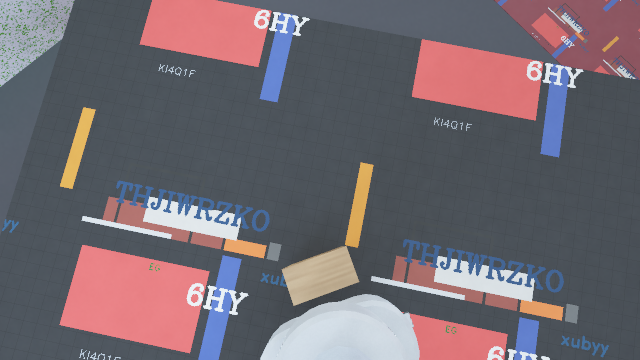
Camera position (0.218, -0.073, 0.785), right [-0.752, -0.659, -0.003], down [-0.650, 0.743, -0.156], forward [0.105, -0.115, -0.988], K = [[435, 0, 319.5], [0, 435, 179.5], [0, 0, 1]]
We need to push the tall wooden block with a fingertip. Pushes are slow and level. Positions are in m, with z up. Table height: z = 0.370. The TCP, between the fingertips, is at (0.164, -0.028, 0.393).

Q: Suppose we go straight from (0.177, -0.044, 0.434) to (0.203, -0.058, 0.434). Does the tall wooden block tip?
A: Yes.
